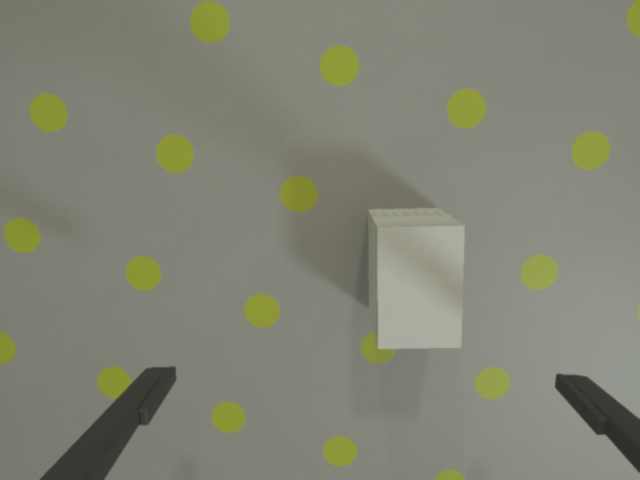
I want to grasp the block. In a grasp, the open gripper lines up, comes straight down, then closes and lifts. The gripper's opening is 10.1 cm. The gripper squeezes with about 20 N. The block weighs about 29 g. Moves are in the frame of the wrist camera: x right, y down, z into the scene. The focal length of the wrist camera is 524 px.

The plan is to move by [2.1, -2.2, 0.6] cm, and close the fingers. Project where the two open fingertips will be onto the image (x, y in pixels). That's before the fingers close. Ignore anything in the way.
[257, 290] and [621, 295]

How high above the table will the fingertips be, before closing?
4.1 cm

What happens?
The fingers miss it, and close on air.

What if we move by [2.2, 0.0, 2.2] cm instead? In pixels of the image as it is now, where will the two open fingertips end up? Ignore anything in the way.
[265, 354] and [591, 360]

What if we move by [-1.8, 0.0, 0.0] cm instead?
[110, 373] and [488, 380]

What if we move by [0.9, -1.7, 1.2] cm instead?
[217, 303] and [565, 309]

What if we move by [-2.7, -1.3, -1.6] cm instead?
[45, 334] and [469, 341]

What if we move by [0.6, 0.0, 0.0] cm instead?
[199, 373] and [577, 380]
